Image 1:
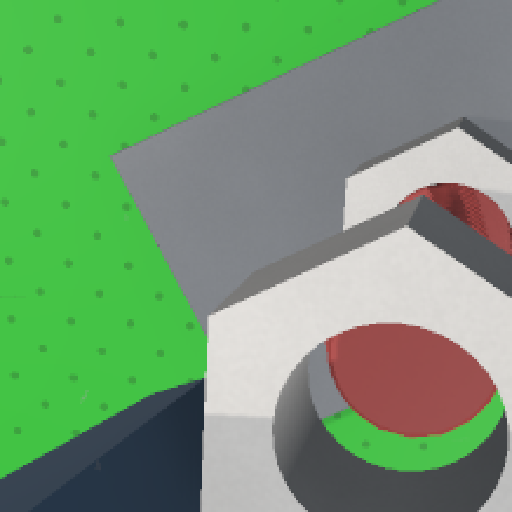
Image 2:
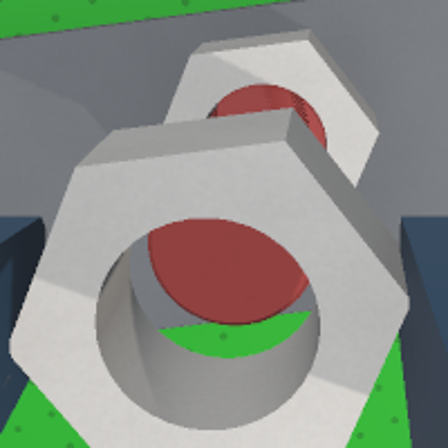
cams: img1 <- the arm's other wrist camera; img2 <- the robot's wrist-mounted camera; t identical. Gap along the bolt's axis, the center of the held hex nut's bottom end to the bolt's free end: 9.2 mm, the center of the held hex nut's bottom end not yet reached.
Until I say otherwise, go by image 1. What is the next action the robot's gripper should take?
It's lined up and straight, so slide it straight on.
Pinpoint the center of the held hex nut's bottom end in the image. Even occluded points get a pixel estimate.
[409, 375]
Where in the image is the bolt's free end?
[416, 353]
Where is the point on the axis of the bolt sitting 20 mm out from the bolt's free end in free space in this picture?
[400, 406]
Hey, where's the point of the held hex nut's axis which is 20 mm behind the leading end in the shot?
[391, 435]
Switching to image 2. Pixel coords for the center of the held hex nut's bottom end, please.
[226, 267]
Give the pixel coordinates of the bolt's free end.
[232, 246]
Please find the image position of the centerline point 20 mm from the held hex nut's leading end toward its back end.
[208, 325]
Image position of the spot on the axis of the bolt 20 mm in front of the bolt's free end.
[217, 296]
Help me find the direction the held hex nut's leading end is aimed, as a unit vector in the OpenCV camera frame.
[0.00, -0.22, 0.98]
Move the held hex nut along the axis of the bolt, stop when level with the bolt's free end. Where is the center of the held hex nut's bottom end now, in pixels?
[232, 246]
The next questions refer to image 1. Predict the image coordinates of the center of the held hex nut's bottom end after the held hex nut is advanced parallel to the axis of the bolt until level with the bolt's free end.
[416, 353]
